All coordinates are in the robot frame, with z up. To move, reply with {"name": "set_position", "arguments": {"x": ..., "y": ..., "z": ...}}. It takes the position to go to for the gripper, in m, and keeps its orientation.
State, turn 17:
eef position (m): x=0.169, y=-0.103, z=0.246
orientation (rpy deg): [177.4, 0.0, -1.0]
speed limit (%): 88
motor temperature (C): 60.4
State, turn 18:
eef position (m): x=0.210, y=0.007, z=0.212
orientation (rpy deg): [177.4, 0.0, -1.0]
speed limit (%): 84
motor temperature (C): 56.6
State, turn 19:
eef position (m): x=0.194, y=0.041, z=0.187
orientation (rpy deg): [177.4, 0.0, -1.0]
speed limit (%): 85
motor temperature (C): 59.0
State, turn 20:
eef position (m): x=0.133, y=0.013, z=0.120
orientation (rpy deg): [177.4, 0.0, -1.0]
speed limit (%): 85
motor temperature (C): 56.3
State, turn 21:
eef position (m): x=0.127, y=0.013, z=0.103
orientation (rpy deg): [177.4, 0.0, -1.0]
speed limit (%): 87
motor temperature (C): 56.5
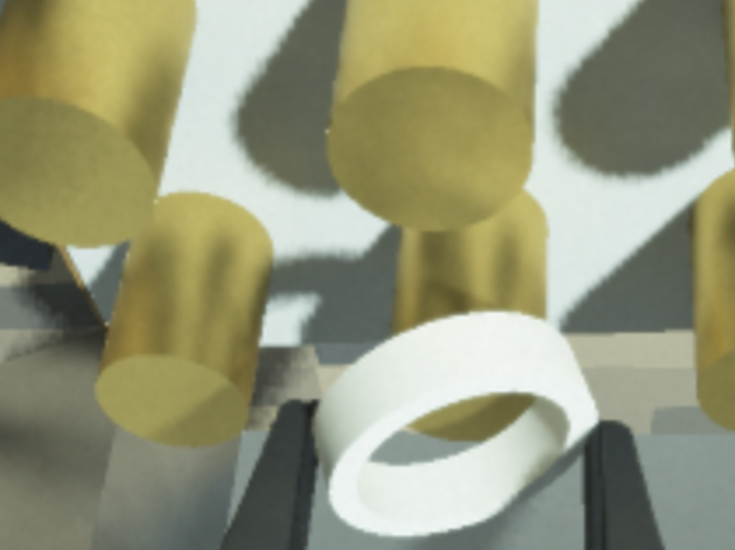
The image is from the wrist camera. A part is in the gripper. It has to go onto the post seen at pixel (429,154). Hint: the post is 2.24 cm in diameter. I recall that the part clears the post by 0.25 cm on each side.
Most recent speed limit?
87%
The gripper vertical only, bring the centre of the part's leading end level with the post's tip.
{"name": "set_position", "arguments": {"x": 0.127, "y": 0.013, "z": 0.092}}
